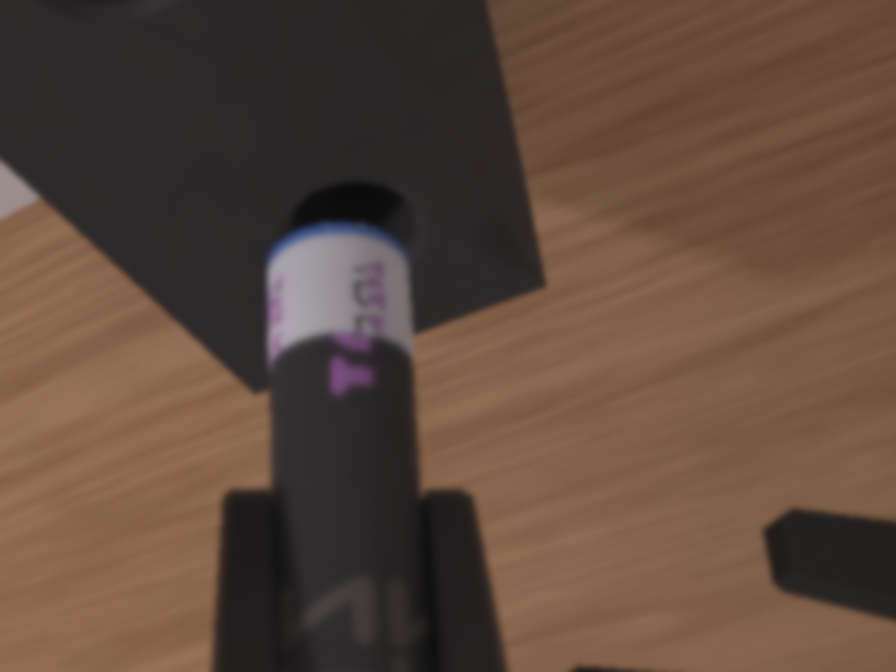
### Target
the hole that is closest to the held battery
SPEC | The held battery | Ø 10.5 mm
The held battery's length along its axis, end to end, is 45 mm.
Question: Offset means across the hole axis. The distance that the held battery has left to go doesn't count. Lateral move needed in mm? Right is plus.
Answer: 1 mm
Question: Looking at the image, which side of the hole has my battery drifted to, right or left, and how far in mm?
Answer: Left, 1 mm
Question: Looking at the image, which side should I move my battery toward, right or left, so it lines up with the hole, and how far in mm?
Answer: Right, 1 mm
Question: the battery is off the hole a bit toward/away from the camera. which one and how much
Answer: toward, 8 mm
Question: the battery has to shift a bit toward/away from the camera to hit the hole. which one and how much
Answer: away, 8 mm
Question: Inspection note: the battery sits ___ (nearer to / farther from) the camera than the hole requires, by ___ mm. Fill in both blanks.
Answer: Nearer to, 8 mm
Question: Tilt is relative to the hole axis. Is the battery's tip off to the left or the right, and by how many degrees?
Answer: The right, 2°
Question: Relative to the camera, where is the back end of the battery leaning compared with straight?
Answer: Away from the camera
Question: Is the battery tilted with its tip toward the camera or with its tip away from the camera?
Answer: It's tilted 5° with its tip toward the camera.
